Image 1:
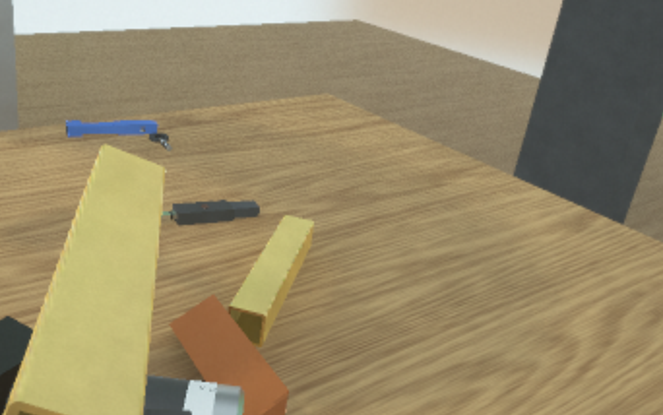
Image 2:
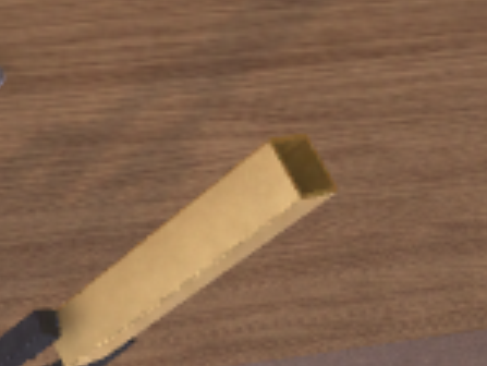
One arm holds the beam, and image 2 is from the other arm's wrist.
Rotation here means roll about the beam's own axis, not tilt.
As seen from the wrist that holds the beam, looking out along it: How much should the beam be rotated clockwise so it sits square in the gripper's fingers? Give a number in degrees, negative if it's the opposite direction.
-19
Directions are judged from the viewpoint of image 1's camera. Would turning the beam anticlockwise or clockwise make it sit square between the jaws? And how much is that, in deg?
19 deg anticlockwise
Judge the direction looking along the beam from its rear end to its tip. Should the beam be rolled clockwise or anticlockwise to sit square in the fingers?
Anticlockwise
